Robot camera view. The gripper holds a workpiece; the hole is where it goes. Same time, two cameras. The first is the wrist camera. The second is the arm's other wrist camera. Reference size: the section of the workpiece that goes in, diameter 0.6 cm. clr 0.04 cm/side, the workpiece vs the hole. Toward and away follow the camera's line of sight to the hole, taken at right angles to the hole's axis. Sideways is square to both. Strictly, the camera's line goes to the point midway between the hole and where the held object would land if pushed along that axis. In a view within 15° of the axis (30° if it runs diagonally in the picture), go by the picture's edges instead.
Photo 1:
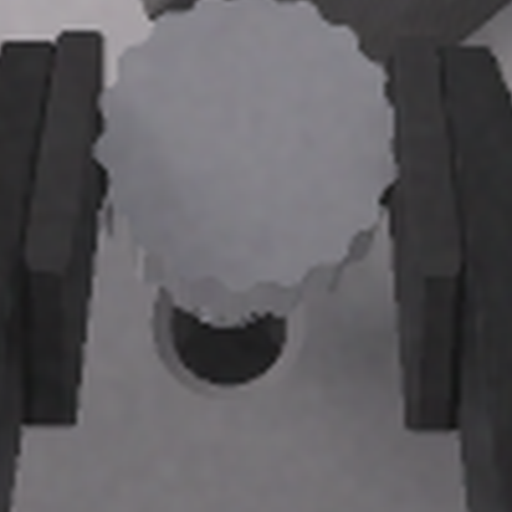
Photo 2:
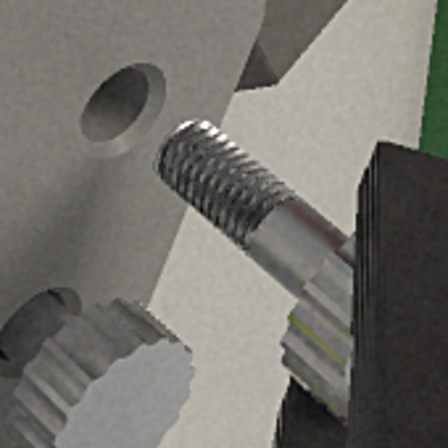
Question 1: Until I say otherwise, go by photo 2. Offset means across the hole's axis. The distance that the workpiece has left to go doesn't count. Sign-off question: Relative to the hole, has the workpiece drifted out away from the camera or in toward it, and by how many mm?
Out away from the camera, 0.8 mm

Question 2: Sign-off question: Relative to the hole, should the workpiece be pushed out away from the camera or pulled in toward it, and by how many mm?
In toward the camera, 0.8 mm

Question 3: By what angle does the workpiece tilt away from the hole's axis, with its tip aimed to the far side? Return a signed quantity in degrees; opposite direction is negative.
-1

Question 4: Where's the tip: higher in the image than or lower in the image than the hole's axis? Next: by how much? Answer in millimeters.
higher, 0.6 mm

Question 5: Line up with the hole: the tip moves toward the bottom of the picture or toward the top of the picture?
down

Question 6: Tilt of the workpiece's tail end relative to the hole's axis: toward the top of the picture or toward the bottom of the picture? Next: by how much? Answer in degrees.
down, 2 deg

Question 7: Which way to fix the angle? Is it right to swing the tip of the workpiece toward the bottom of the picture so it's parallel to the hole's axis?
yes
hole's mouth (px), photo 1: [228, 320]
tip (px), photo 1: [227, 275]
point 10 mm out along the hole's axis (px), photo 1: [228, 276]
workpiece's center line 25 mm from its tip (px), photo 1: [248, 137]
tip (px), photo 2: [181, 147]
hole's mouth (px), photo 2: [123, 111]
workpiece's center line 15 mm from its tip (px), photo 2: [311, 258]
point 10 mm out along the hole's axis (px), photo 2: [204, 176]
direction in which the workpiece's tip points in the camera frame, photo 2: [-0.71, -0.47, 0.52]
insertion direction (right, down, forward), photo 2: [-0.72, -0.43, 0.54]
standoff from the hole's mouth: 6.1 mm
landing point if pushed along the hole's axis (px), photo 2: [132, 109]
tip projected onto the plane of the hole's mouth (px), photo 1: [228, 302]
